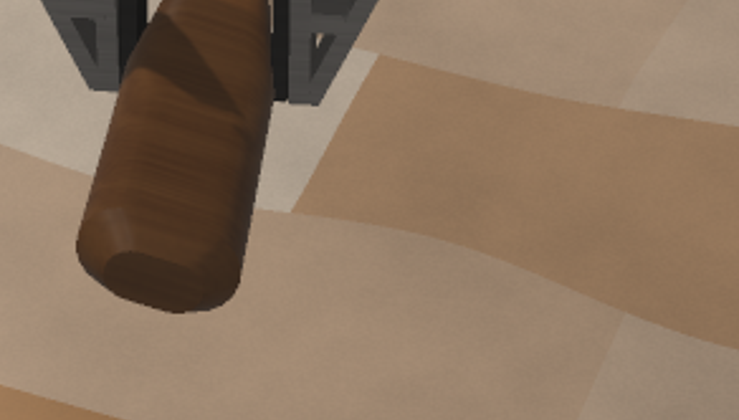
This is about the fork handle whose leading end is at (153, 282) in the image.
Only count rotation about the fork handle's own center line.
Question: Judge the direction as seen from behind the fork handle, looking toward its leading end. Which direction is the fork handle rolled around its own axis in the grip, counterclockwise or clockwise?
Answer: counterclockwise
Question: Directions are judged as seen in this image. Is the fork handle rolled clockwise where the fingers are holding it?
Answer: yes
